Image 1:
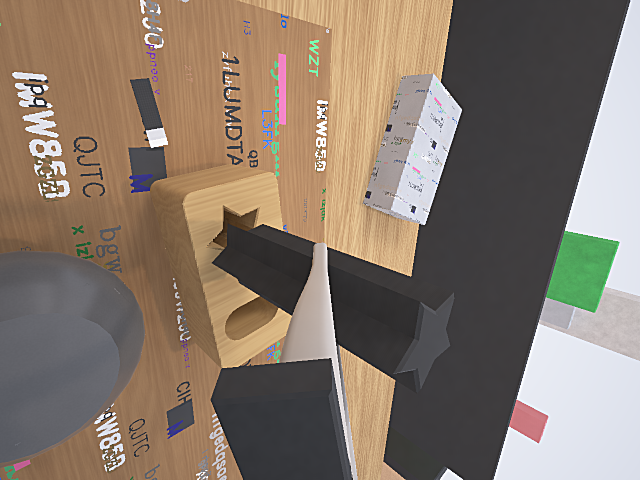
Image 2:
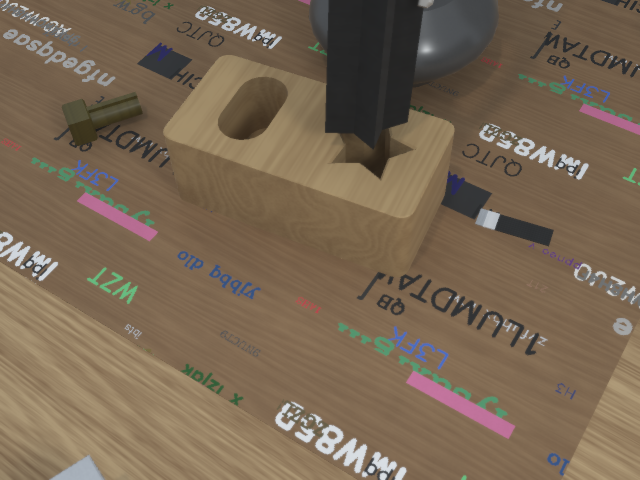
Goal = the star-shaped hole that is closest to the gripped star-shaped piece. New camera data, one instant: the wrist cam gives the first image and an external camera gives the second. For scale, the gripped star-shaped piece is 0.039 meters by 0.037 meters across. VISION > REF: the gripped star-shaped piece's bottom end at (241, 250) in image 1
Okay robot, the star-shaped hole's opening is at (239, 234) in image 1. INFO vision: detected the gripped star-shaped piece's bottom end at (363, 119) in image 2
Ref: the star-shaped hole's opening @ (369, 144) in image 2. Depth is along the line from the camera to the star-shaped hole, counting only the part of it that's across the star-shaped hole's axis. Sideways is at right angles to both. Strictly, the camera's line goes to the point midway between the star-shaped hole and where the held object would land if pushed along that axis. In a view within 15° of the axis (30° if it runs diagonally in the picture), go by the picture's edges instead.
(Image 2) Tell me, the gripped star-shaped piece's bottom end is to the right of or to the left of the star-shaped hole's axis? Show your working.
Tip at (363, 119), star-shaped hole at (369, 144)
Gap along the axis ≈ 9.4 mm
Pushed straight in, it lands at (363, 133)
Its miss has a component of 7.1 px to the left
Scale that way ≈ 2.12 px/mm
Offset = 7.1 / 2.12 = 3.3 mm
Final answer: Left
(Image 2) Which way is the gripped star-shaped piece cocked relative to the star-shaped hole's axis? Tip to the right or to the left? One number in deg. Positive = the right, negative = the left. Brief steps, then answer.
Tip at (363, 119)
50 mm back along its center line: (370, 34)
If it were straight, that would be at (365, 34)
The difference has a component of 4.6 px to the right
At about 2.4 px/mm, that's 4.6 / 2.4 = 1.9 mm
Its tail end leans asin(1.9 / 50) = 2° that way, so its tip points to the left
Final answer: -2
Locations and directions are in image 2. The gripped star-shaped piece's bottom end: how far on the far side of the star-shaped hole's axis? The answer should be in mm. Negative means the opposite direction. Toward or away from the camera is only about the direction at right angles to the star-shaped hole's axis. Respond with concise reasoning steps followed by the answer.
Image 2: tip at (363, 119), star-shaped hole at (369, 144)
Image 1: tip at (241, 250), star-shaped hole at (239, 234)
Let g be the gap along the axis, d the offset away from image 2's camera, and s the offset to the right in image 2
s ≈ -3.3 mm
In image 2 it looks 11.5 mm out along the axis: 0.68 g + 0.74 d = 11.5
In image 1 it looks 5.2 mm out along the axis: 0.58 g - 0.38 d - 0.72 s = 5.2
Solving: g = 9.4 mm, d = 6.9 mm
Final answer: +6.9
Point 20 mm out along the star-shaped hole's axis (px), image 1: (257, 243)
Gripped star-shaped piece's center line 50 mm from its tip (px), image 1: (294, 275)
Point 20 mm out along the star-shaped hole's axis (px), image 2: (370, 114)
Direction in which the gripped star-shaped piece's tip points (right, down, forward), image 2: [-0.01, 0.60, 0.80]
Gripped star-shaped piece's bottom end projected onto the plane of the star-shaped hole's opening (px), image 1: (233, 246)
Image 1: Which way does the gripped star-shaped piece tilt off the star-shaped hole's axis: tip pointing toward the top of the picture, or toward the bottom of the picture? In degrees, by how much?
0°
